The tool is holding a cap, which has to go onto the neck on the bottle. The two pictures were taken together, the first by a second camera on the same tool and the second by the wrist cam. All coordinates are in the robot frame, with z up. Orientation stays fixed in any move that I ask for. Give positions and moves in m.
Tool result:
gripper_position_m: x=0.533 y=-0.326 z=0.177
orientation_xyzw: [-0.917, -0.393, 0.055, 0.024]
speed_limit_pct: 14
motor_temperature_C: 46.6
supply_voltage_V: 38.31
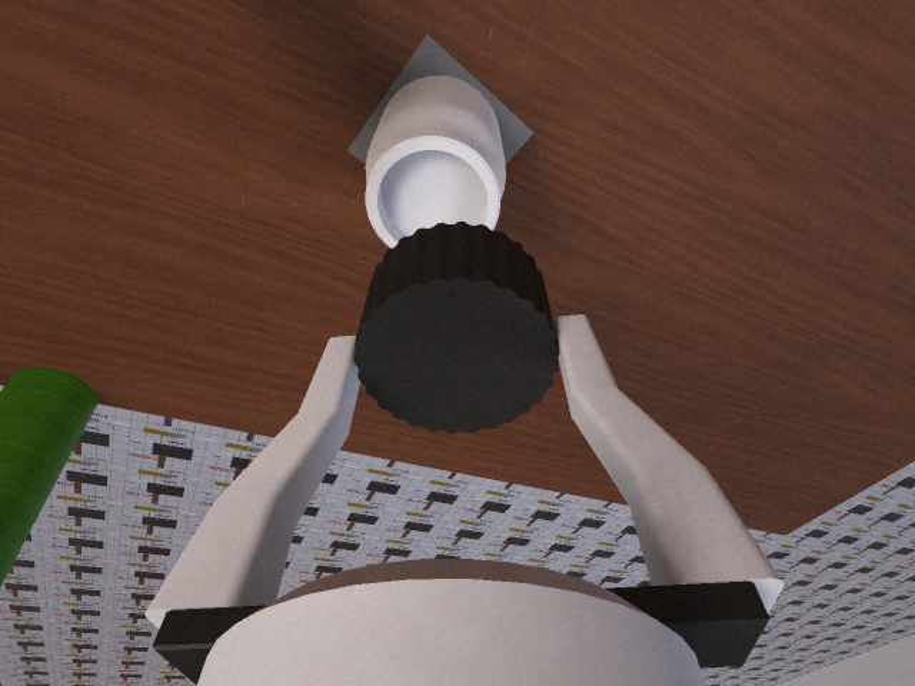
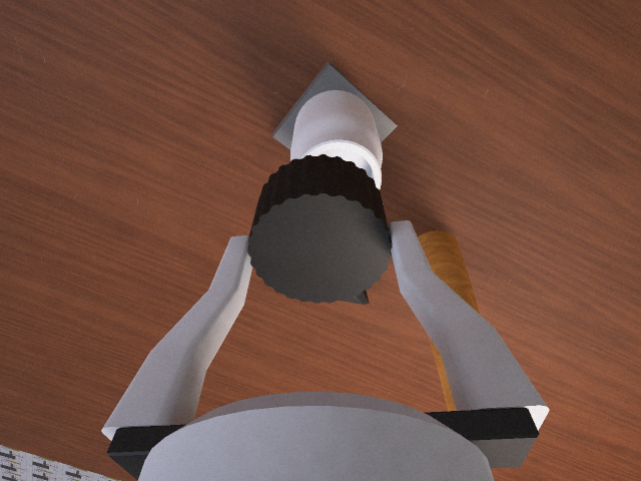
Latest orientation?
[-0.917, -0.393, 0.055, 0.024]
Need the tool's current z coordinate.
0.177 m
